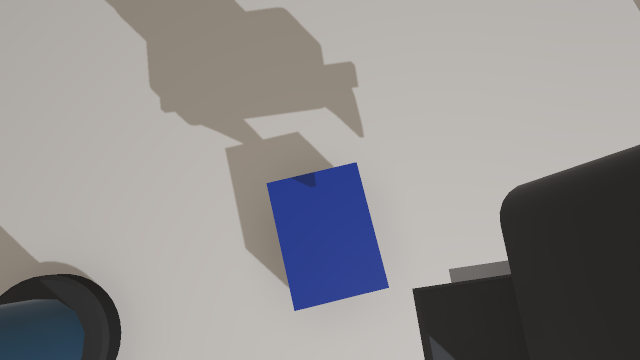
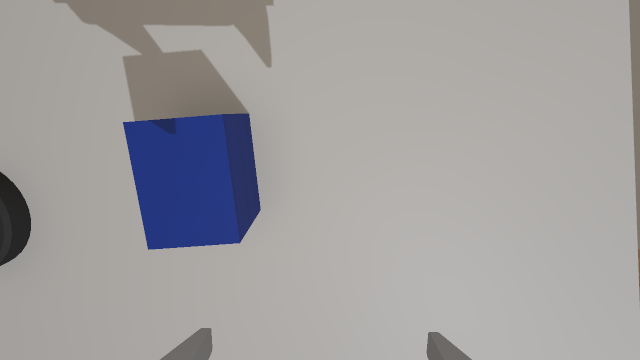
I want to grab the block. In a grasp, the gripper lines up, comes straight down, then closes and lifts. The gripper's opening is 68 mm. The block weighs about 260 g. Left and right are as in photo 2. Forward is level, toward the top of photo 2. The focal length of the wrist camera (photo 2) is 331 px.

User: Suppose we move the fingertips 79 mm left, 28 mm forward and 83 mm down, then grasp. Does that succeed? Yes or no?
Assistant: No
